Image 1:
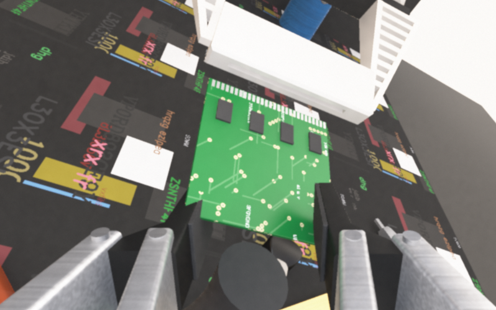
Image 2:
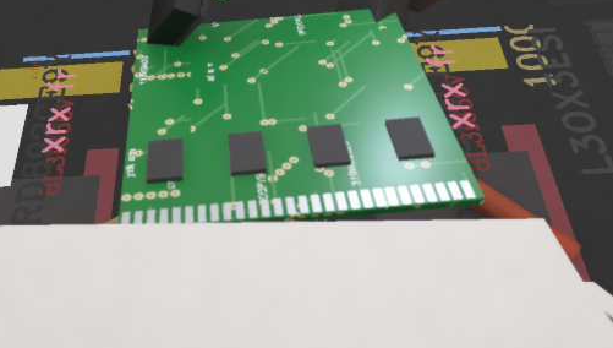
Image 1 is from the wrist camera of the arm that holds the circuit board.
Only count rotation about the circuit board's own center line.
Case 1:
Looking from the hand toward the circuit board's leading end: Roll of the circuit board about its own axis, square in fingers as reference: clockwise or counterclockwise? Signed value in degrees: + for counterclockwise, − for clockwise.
-29
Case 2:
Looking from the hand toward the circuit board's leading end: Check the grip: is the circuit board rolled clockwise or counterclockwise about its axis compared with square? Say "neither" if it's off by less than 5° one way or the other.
Clockwise
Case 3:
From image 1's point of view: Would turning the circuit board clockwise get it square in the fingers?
No
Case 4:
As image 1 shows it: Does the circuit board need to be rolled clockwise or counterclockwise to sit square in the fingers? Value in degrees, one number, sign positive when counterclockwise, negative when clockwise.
29
